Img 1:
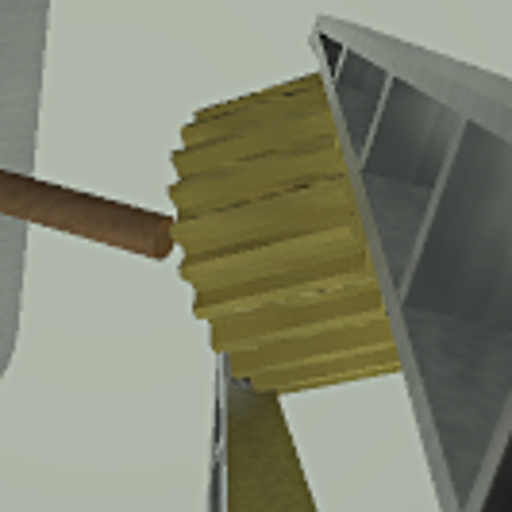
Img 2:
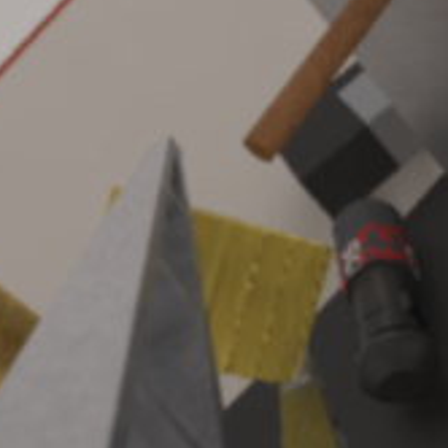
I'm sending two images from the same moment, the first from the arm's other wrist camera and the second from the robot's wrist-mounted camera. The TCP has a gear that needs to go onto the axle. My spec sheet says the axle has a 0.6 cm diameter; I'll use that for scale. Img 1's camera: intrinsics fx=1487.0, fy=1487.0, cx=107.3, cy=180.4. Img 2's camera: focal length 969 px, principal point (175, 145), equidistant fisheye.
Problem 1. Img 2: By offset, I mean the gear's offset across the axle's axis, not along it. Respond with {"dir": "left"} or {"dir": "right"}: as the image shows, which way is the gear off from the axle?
{"dir": "right"}

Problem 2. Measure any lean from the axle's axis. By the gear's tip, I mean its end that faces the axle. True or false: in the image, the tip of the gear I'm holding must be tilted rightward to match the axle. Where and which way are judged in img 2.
True

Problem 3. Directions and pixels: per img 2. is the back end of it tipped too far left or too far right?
right

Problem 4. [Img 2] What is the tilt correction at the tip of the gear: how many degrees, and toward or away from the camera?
17° away from the camera

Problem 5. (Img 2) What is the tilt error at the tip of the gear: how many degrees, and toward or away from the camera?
17° toward the camera
